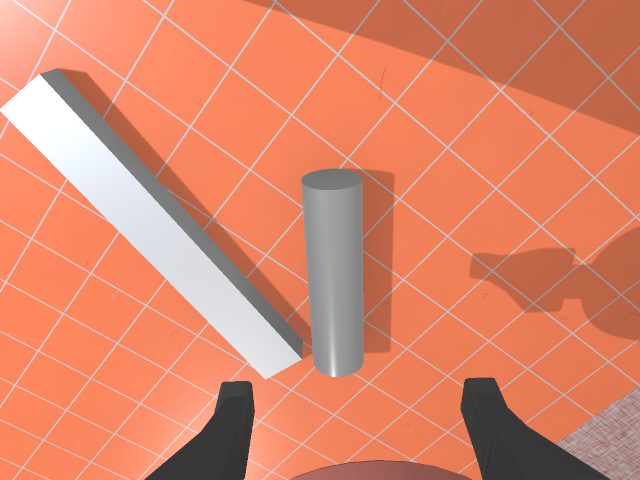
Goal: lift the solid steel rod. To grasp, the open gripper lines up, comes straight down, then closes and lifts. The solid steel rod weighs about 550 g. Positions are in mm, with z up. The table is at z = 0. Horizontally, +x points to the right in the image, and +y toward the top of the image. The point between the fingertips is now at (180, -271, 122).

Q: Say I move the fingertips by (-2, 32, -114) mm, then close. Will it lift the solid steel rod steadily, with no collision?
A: No.

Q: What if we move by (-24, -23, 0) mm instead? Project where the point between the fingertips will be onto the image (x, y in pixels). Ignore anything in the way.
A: (282, 447)

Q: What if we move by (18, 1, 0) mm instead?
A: (415, 392)

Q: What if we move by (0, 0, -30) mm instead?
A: (352, 334)

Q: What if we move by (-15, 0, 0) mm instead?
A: (307, 395)

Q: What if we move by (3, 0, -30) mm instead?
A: (359, 334)

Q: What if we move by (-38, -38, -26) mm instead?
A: (250, 418)

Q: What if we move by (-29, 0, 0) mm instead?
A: (262, 395)
